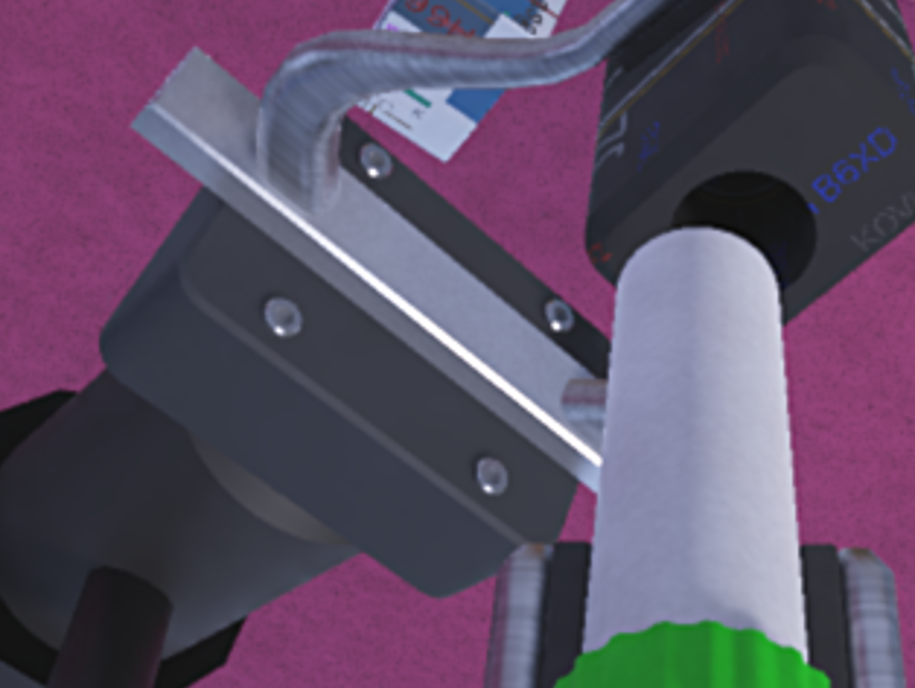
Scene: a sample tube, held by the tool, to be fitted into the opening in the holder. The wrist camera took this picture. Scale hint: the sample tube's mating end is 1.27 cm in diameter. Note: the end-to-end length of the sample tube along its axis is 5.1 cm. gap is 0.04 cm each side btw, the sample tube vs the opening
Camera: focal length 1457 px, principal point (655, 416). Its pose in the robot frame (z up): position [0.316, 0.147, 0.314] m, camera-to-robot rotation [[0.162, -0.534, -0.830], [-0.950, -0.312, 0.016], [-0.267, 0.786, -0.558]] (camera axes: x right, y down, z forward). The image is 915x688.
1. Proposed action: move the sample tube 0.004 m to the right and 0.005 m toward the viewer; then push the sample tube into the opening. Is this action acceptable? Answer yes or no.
No. That move goes the wrong way. Move the sample tube 0.004 m to the right and 0.005 m away from the viewer. Then slide it straight in.

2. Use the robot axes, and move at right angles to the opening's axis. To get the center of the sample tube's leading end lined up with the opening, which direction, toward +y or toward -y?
-y

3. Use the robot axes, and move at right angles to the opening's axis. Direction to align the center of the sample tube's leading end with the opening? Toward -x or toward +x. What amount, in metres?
0.003 m -x

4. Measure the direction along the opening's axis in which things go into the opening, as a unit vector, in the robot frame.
[-0.36, 0.17, -0.92]

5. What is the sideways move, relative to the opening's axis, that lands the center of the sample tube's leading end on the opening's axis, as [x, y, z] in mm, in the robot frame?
[-3.3, -5.1, 0.3]

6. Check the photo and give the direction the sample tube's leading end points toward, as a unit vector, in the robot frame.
[-0.36, 0.17, -0.92]

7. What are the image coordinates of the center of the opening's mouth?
(742, 238)

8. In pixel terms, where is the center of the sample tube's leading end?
(697, 293)

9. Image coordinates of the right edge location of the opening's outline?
(817, 235)

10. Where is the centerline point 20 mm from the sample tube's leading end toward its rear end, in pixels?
(696, 442)

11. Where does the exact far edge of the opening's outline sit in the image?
(744, 301)

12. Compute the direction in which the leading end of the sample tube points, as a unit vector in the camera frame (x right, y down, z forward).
[0.03, -0.58, 0.81]

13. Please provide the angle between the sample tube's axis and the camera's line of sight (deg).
31

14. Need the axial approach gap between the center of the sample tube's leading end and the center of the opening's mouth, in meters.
0.017

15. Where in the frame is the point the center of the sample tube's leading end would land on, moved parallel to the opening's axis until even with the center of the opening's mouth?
(696, 194)

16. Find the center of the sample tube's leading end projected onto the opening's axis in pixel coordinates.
(748, 340)
